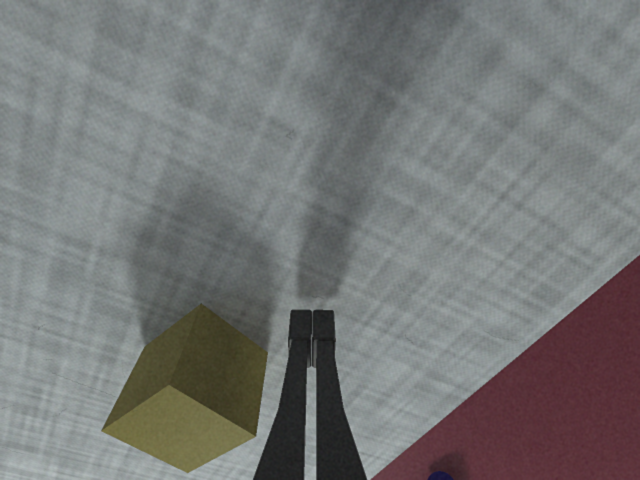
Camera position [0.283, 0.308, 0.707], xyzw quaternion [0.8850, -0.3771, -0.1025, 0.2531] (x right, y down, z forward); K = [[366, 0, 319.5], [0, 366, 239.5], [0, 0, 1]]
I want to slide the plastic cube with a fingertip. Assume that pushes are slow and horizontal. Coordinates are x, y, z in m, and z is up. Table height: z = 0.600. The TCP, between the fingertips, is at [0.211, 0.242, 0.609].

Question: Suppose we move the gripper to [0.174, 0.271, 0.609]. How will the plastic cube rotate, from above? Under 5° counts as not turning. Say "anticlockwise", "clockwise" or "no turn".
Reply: anticlockwise

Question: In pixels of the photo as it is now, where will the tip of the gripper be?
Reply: [188, 338]

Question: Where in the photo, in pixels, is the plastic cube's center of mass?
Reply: [194, 387]

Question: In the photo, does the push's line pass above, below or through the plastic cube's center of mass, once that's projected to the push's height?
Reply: Above it

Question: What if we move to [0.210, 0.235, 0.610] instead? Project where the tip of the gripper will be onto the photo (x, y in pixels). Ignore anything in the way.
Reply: [323, 337]
